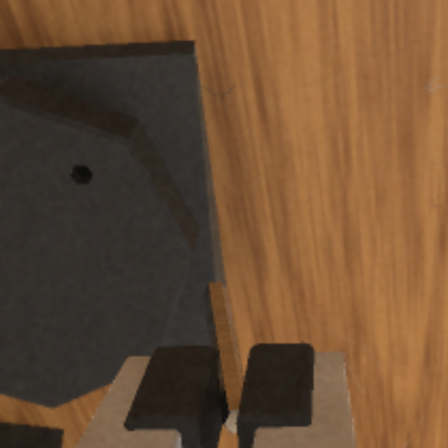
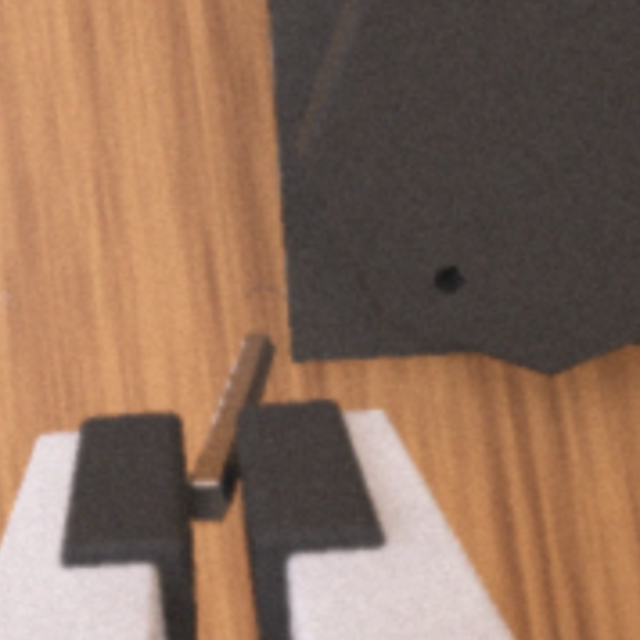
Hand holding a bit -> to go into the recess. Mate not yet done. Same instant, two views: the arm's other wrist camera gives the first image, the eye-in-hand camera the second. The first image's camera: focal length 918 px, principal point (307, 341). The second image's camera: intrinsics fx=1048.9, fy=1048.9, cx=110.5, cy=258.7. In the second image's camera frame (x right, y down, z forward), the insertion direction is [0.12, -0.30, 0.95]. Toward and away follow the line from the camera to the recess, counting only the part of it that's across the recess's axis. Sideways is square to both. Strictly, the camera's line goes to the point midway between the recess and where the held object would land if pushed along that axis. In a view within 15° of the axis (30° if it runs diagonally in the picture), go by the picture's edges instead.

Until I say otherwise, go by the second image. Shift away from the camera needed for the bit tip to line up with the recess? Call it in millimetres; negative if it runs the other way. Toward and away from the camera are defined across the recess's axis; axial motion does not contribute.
14.1

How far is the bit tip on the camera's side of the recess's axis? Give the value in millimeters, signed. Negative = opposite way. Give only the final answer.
14.1

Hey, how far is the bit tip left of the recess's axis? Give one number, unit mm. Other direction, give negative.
23.4

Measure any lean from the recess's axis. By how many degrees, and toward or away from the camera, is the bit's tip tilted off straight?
5 degrees, away from the camera.

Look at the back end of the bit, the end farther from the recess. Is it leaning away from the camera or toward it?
Toward it

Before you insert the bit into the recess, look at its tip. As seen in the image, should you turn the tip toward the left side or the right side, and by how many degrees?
The left side, 6 degrees

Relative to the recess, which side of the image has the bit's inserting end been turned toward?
Right
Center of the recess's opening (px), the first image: (81, 174)
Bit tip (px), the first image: (215, 291)
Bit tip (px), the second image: (258, 347)
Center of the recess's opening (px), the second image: (448, 279)
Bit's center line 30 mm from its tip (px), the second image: (216, 474)
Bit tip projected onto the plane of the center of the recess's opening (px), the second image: (254, 240)
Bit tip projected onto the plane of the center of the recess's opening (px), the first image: (225, 206)
